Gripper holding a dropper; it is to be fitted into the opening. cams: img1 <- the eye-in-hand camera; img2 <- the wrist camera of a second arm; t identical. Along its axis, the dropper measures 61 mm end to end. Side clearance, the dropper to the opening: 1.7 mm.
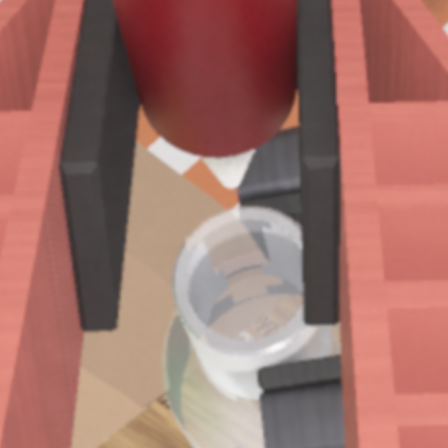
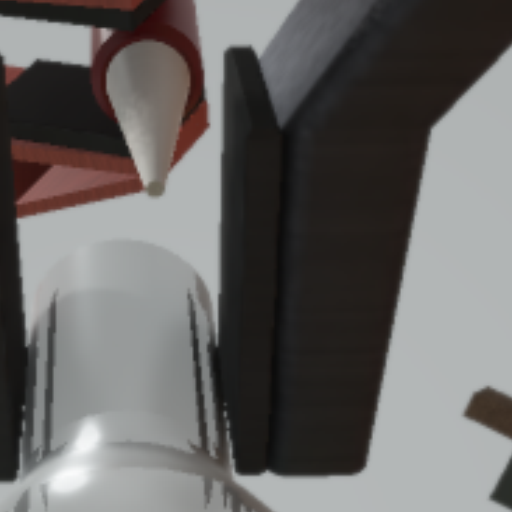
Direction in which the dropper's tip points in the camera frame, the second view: [0.04, 0.73, -0.69]
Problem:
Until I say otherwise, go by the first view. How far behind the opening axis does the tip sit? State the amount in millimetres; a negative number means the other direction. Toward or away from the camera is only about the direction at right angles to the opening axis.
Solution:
3
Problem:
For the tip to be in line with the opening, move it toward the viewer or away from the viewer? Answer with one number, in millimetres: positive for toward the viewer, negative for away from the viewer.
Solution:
3
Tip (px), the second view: (155, 189)
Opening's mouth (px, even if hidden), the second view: (122, 319)
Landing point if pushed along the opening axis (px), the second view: (163, 312)
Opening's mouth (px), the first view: (247, 278)
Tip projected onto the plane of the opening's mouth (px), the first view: (248, 244)
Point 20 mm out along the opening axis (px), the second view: (119, 206)
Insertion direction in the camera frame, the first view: [0.03, 0.44, 0.90]
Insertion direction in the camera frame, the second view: [0.03, 0.70, -0.72]
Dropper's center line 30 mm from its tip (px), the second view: (146, 53)
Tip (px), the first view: (231, 178)
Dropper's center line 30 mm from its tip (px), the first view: (213, 51)
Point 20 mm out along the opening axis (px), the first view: (231, 223)
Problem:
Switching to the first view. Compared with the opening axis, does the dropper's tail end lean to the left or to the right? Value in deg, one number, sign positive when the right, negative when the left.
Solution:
2
